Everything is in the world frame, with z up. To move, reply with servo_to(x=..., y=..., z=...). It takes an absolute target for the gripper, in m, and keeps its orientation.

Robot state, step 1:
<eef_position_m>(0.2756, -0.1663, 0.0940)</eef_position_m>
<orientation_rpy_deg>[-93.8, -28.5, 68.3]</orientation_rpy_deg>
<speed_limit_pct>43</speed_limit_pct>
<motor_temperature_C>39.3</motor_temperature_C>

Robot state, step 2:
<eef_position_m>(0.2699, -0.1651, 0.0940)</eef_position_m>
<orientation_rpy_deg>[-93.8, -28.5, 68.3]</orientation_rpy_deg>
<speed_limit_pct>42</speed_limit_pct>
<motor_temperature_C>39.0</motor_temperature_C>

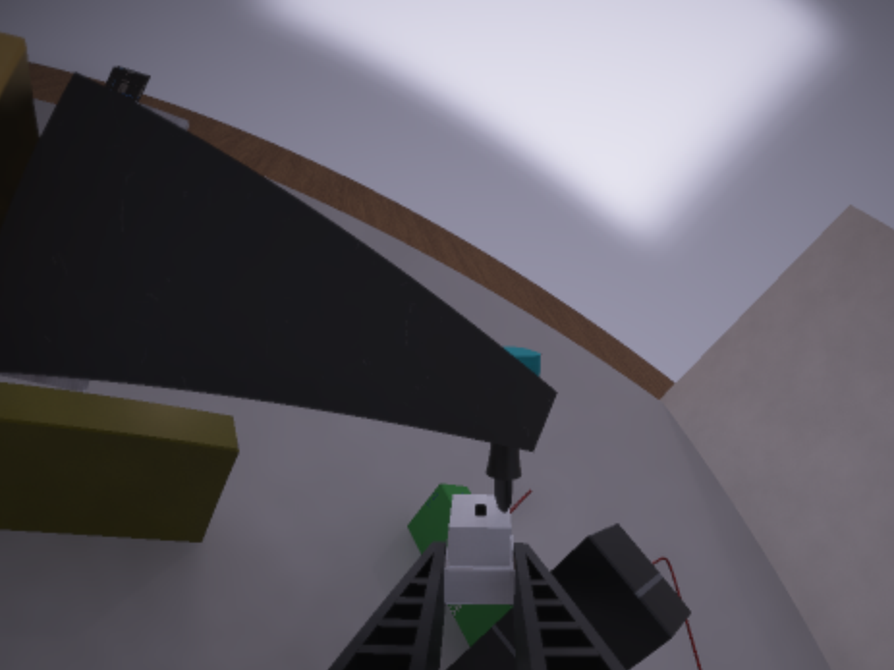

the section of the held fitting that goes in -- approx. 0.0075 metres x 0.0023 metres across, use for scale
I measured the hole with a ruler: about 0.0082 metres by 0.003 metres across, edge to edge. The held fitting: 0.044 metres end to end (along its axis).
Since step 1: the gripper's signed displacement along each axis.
(-0.0057, 0.0012, 0.0000)
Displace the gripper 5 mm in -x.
servo_to(x=0.2649, y=-0.1651, z=0.0940)
